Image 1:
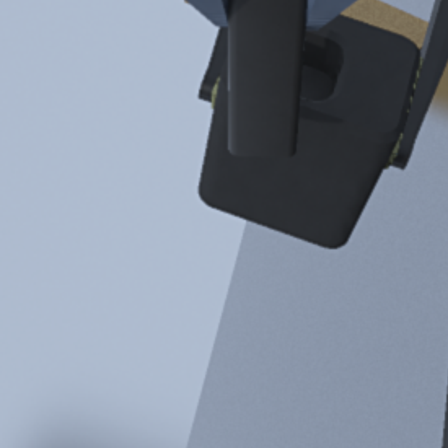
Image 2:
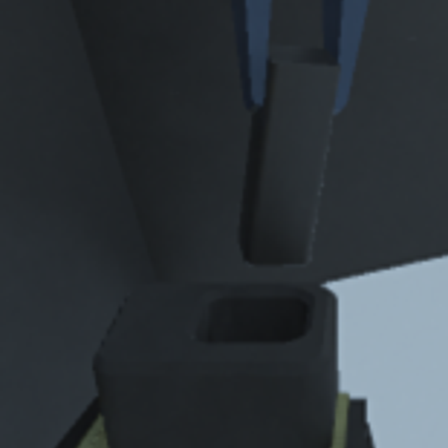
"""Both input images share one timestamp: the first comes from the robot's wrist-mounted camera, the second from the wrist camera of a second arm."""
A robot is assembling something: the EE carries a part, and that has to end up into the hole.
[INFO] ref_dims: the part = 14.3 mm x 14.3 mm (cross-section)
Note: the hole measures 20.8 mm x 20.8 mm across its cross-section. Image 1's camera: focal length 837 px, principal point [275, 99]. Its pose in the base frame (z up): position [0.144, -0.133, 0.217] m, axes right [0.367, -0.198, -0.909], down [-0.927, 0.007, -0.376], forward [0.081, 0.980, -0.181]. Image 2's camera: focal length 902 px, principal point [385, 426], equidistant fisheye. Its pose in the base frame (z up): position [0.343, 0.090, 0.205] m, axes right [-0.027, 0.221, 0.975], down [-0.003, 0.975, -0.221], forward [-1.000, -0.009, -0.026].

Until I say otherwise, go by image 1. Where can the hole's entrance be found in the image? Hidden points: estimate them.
[299, 56]

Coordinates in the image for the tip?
[263, 132]

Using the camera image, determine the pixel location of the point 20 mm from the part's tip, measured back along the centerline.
[265, 66]

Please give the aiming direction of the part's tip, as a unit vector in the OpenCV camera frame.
[-0.03, 0.69, 0.73]

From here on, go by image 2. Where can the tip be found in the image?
[272, 251]

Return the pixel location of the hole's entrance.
[252, 313]

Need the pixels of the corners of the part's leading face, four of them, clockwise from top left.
[236, 236], [298, 238], [310, 267], [244, 266]

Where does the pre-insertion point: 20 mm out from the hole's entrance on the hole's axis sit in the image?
[246, 217]

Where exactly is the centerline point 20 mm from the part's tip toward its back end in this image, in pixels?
[284, 167]

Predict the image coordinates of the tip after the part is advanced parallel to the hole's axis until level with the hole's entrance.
[273, 258]

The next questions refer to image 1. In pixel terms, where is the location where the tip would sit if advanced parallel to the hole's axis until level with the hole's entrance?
[262, 137]

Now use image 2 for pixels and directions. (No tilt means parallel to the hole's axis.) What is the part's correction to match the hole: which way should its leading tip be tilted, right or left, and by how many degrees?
Right, 8.8 degrees

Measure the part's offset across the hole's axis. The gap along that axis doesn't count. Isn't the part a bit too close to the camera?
No

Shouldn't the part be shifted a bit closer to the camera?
Yes

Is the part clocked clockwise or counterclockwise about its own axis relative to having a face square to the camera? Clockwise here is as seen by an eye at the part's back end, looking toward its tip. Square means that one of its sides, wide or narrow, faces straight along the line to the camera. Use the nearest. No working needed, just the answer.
Counterclockwise

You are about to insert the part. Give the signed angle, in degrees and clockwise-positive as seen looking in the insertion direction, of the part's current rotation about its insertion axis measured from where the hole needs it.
-15.2°

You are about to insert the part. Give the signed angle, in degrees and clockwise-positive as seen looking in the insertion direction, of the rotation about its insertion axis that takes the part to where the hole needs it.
+15.2°

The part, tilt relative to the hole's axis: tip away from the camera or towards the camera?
Away

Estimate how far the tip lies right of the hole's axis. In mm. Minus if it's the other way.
5
